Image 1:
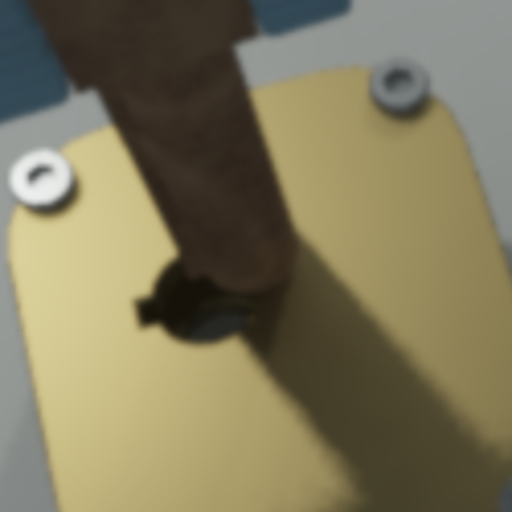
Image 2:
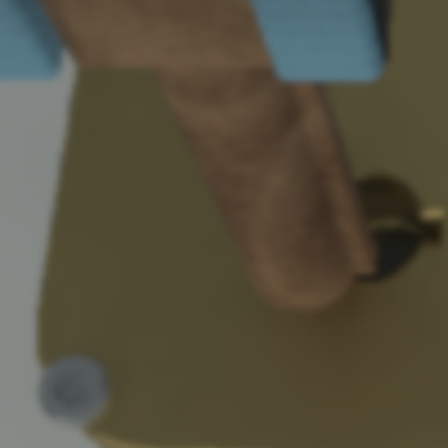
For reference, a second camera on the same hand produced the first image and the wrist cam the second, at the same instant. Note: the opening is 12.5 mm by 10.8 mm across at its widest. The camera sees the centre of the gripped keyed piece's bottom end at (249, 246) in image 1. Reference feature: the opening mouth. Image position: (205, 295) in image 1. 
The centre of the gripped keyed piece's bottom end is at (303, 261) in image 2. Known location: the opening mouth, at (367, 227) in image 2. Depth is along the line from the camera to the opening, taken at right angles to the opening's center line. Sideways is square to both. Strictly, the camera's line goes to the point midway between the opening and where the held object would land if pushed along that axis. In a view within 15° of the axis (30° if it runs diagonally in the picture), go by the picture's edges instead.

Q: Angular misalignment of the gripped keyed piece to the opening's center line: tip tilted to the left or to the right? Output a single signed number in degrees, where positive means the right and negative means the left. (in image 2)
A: -3
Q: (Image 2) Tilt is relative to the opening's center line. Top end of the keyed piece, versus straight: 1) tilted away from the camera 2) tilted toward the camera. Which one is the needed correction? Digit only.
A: 2
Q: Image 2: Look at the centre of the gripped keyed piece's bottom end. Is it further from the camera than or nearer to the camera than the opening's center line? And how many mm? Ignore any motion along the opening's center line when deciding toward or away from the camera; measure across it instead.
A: 0.5 mm nearer
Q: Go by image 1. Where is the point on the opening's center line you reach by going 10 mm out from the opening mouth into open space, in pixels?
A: (189, 256)
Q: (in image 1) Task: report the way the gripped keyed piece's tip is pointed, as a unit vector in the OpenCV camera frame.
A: [0.00, 0.41, 0.91]
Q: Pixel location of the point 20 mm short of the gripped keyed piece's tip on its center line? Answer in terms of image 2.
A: (270, 176)
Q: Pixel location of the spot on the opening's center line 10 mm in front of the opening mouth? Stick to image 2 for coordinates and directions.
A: (351, 190)
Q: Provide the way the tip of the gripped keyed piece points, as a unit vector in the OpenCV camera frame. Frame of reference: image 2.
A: [0.00, 0.41, 0.91]
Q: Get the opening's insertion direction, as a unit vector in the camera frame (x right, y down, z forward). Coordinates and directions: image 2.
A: [0.03, 0.36, 0.93]
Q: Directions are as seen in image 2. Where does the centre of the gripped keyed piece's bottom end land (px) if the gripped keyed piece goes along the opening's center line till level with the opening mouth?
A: (304, 262)
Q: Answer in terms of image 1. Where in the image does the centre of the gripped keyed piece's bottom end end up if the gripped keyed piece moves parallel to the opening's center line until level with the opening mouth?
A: (250, 248)
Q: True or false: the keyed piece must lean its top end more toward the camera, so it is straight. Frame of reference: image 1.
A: False
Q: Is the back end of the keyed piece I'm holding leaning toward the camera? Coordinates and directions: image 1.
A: Yes.
